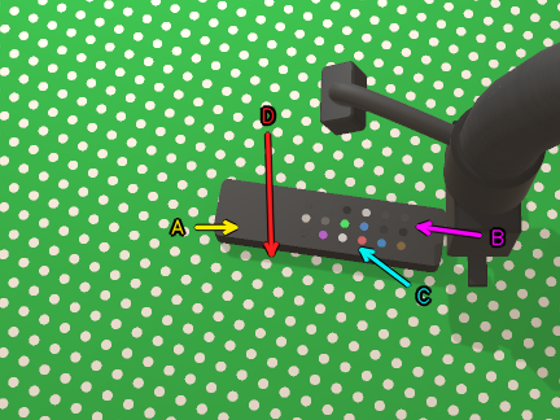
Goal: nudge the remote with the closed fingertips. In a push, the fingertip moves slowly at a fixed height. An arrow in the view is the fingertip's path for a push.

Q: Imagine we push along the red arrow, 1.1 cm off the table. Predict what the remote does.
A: It slides, and turns counterclockwise by about 35° (seen from above).
